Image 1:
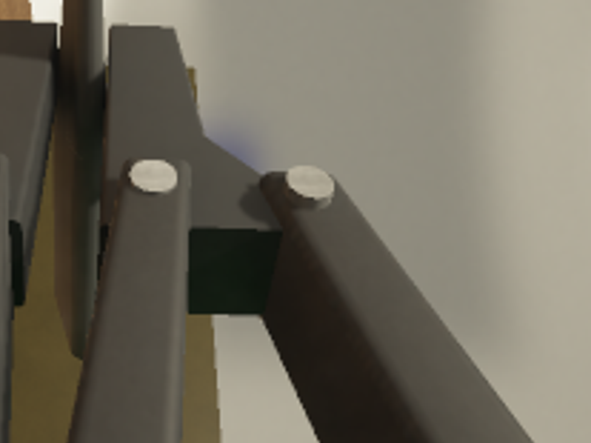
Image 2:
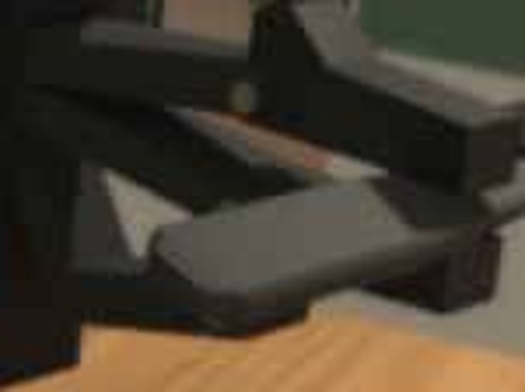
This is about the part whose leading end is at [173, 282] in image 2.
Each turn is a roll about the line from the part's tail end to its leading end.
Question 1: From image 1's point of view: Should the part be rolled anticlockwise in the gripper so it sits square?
No
